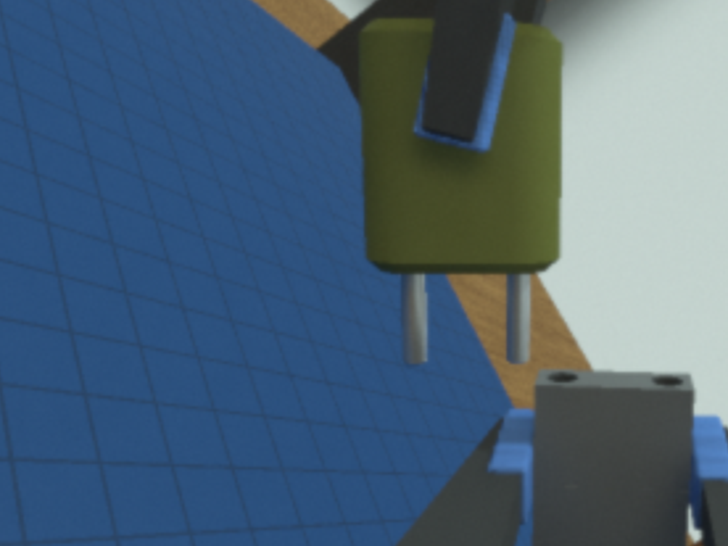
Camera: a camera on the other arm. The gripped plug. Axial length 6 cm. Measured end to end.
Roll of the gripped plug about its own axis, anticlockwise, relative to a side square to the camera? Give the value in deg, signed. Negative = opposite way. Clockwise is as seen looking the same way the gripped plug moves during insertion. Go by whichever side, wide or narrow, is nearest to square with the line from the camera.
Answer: -5
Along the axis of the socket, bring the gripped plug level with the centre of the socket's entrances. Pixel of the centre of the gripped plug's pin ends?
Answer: [466, 366]
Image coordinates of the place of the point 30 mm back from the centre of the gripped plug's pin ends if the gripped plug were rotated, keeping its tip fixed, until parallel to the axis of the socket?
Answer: [466, 202]
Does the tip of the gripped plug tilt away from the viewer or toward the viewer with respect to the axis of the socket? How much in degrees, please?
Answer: 0°
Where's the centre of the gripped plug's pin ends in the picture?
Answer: [466, 362]
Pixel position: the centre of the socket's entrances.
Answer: [614, 379]
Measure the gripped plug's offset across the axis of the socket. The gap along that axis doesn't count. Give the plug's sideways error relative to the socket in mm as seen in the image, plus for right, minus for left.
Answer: -27.2 mm
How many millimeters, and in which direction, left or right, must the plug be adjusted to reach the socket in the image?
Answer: 27.2 mm, right
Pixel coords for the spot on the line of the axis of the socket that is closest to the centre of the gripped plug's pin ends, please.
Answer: [614, 374]
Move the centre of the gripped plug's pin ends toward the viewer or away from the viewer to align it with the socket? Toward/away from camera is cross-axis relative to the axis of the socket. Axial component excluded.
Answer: Toward
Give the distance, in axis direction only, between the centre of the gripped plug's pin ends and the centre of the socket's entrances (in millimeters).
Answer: 0.8 mm
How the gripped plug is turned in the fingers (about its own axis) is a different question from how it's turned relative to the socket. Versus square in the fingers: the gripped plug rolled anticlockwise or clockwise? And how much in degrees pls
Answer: Anticlockwise, 7°
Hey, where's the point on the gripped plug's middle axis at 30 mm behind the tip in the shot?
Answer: [464, 201]
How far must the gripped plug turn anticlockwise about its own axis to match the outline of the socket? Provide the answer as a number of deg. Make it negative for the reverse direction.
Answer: -7
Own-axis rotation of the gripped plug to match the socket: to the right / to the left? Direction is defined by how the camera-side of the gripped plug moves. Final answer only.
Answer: Left
